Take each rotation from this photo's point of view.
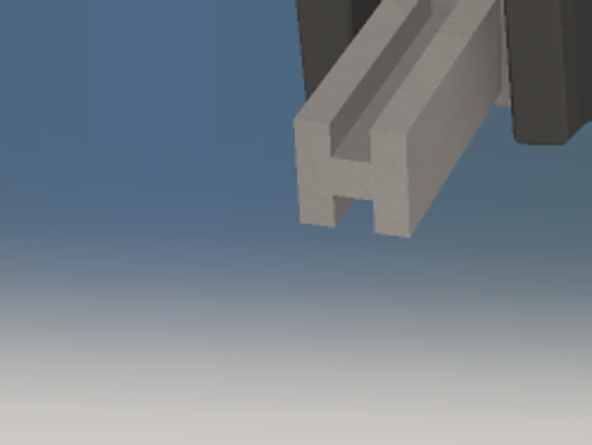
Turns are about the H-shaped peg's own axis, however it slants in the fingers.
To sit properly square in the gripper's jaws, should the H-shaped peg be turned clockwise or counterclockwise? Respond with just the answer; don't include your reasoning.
Counterclockwise
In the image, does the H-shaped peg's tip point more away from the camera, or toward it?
Toward
